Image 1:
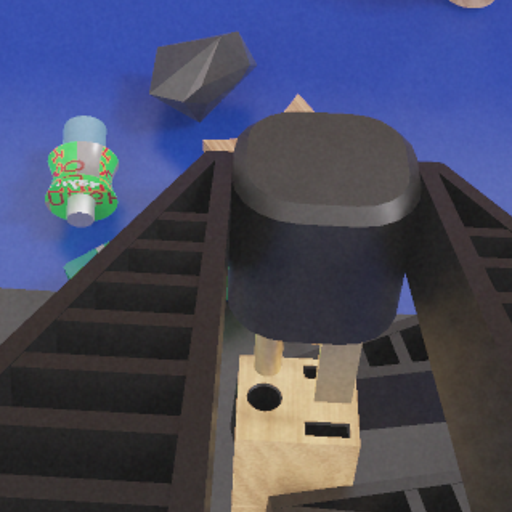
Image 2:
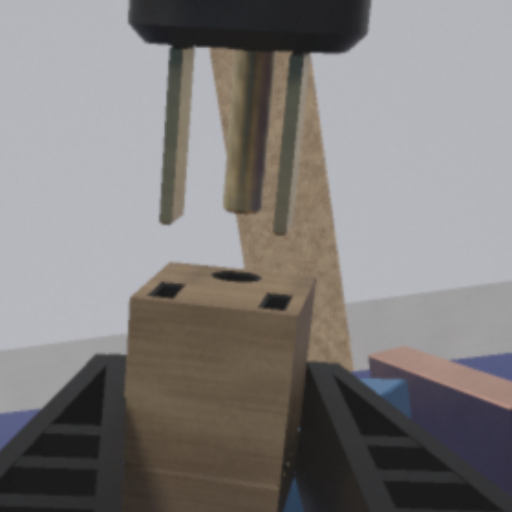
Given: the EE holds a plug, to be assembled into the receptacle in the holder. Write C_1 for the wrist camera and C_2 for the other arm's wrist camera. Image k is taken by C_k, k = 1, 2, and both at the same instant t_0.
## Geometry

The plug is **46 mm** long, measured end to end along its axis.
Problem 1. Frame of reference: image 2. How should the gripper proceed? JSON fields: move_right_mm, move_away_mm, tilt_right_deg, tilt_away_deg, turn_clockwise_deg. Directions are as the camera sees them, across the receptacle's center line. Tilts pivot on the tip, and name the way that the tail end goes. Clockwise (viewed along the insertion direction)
{"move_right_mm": 0.0, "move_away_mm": 0.0, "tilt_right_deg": 0, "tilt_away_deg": 0, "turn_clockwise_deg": 0}
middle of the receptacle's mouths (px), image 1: (297, 398)
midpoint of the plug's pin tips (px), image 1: (301, 369)
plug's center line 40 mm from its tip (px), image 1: (323, 191)
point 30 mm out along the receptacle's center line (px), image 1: (312, 279)
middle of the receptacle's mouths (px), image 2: (228, 286)
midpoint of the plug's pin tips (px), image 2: (233, 219)
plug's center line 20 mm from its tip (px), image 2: (249, 37)
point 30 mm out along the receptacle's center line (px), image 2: (250, 18)
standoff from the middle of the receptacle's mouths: 8 mm
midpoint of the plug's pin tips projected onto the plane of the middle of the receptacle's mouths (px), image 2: (228, 286)
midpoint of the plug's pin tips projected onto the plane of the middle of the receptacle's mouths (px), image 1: (297, 398)
